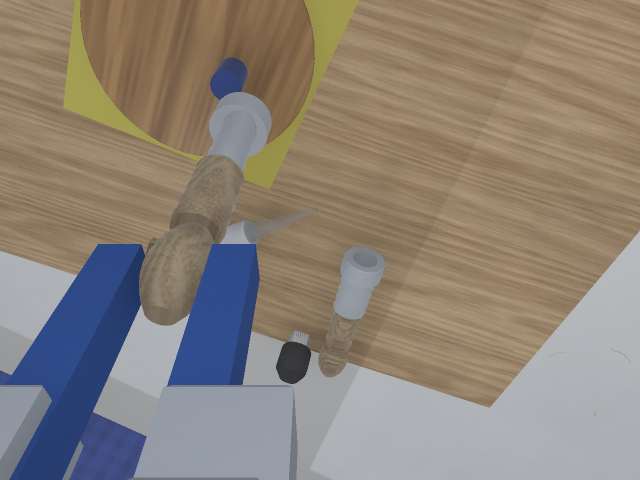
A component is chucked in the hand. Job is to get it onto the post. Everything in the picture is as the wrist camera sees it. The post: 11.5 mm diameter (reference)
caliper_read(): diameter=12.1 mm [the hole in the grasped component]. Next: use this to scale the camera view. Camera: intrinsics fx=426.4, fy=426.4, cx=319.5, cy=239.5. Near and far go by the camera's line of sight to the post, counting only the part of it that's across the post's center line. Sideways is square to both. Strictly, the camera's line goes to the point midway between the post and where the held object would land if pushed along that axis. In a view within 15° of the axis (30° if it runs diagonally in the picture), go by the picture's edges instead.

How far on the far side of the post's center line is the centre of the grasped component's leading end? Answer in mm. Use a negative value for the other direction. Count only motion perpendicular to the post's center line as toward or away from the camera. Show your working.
Leading end at (243, 118), post at (225, 86)
Gap along the axis ≈ 9.0 mm
Pushed straight on, it lands at (247, 109)
Its miss has a component of 10.3 px further from the camera
Scale that way ≈ 2.54 px/mm
Offset = 10.3 / 2.54 = 4.1 mm
=> 4.1

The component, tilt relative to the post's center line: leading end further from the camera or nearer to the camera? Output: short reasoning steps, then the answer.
If it were straight, the component would be seen about 24° from end-on
It's seen about 32° from end-on
Its tail end leans 32 - 24 = 8° further from the camera, so its leading end points nearer to the camera
=> Nearer

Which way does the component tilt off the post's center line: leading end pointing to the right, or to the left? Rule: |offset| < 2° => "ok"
ok

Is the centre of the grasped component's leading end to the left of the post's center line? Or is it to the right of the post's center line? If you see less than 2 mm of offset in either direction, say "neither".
Right

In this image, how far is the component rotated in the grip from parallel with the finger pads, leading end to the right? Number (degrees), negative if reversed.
5

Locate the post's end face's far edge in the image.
(220, 100)

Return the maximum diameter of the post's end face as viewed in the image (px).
34

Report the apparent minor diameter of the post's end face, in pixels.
29

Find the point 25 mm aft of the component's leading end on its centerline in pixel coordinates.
(227, 156)

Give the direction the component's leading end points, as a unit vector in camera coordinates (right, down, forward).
[0.08, -0.70, 0.71]
